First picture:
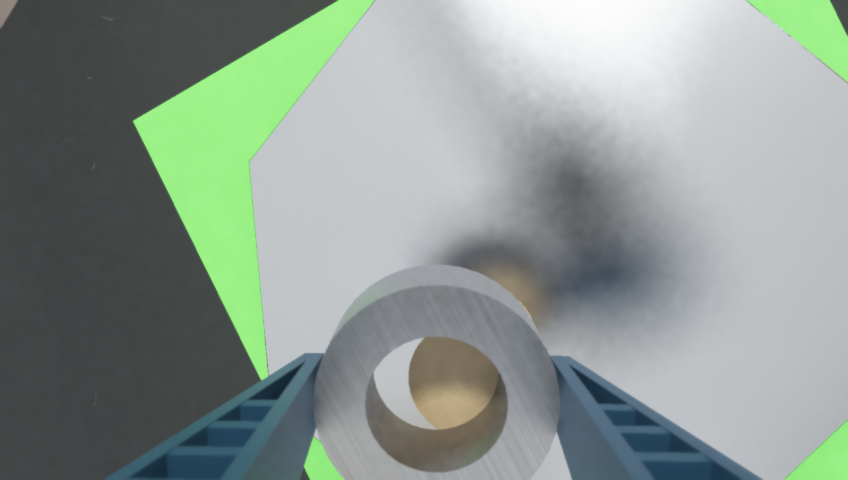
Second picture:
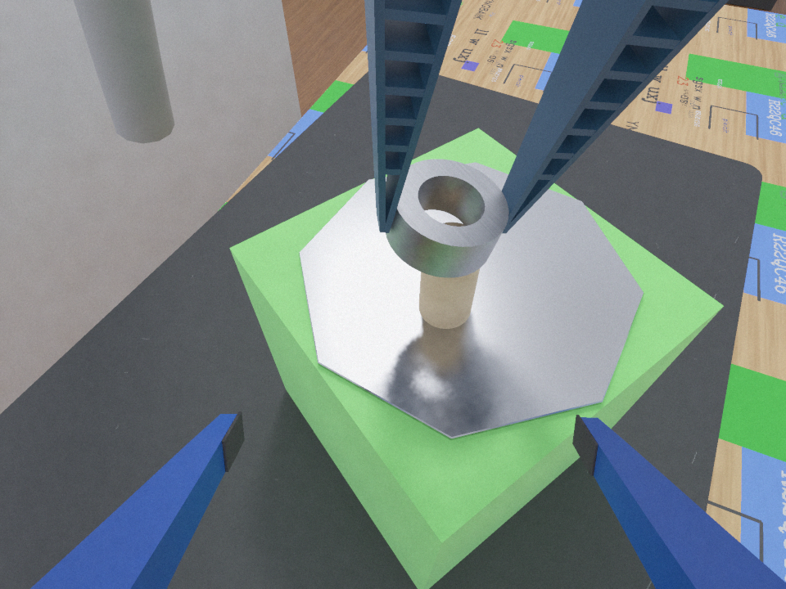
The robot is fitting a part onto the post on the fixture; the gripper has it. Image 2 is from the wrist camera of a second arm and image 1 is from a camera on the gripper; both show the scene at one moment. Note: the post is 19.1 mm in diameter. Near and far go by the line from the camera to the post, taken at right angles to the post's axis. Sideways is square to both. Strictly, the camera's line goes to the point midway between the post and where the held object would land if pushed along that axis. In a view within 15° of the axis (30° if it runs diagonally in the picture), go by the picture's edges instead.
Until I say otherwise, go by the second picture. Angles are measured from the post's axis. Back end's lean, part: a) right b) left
a
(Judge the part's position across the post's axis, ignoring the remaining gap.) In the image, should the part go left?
No
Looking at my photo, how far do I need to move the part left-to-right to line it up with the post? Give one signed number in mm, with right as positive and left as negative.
+5 mm
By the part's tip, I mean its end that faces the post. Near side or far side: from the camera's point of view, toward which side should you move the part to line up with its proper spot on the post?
Near side
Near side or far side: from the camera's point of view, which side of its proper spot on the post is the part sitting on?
Far side
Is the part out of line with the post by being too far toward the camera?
No
